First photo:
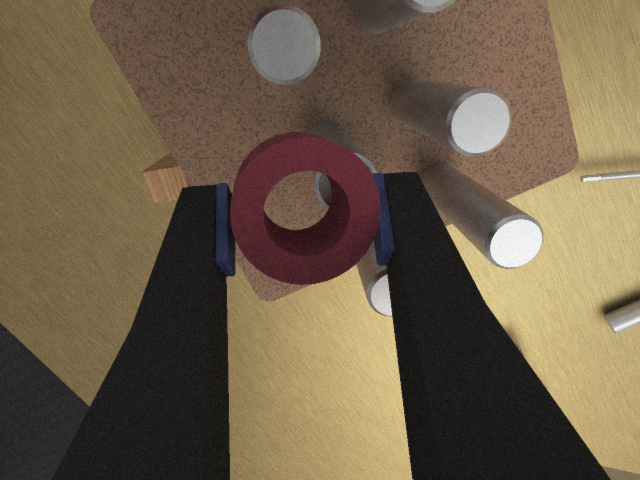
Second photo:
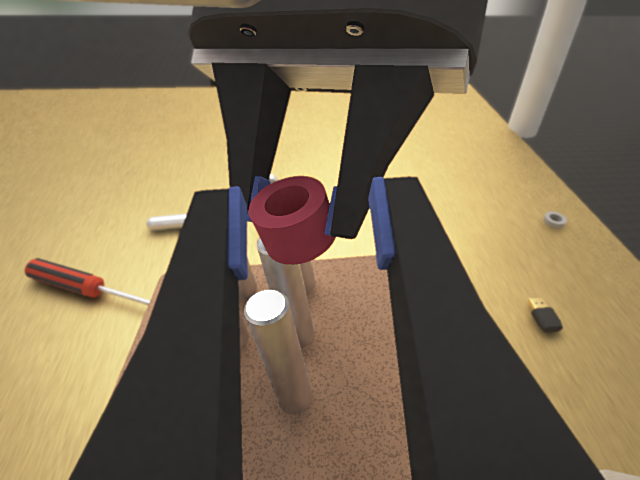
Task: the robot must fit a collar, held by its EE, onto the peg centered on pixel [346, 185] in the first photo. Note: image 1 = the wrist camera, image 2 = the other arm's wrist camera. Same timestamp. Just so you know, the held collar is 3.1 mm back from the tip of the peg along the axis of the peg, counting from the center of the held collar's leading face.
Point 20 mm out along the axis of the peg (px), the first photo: (361, 216)
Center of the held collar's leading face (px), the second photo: (301, 237)
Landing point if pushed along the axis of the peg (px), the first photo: (296, 191)
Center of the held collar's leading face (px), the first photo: (296, 195)
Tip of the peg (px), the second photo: (274, 240)

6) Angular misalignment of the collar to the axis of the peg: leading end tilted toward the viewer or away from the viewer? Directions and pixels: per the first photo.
Away
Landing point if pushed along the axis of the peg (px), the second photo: (302, 244)
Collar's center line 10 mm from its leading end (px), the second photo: (292, 216)
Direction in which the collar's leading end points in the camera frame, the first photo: [-0.15, -0.29, 0.95]

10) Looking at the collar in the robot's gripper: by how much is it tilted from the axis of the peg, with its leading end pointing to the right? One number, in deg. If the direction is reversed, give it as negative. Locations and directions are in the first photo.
-7

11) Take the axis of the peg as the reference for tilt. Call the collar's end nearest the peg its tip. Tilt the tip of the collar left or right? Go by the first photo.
Right
